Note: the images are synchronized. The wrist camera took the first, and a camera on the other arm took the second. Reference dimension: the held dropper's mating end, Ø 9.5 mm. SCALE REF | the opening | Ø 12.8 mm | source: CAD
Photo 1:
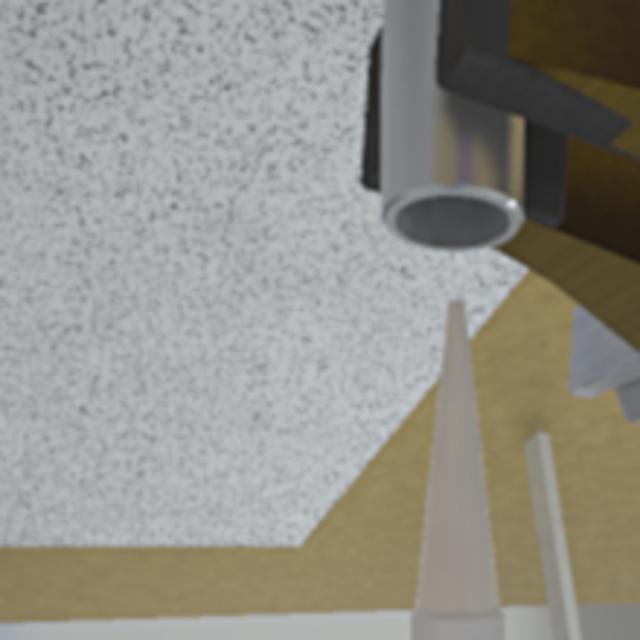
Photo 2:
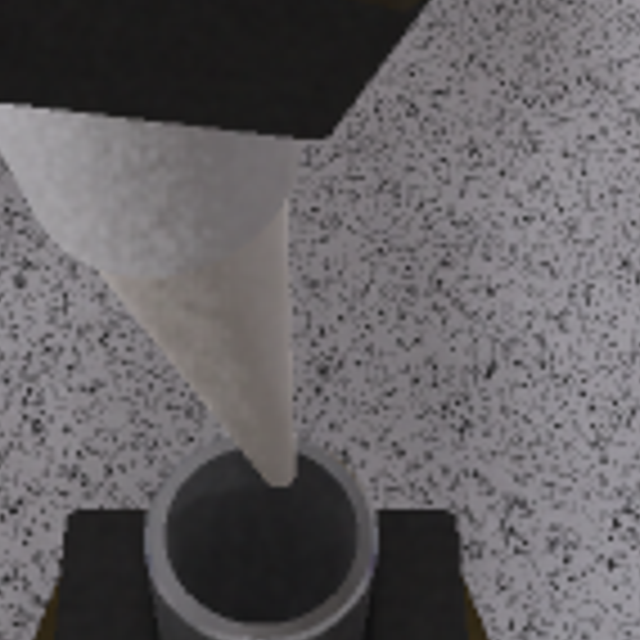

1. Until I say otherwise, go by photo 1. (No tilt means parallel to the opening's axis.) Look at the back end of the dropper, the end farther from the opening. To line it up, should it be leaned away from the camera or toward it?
Toward it
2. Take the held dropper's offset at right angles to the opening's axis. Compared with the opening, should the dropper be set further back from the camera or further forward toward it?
Further back
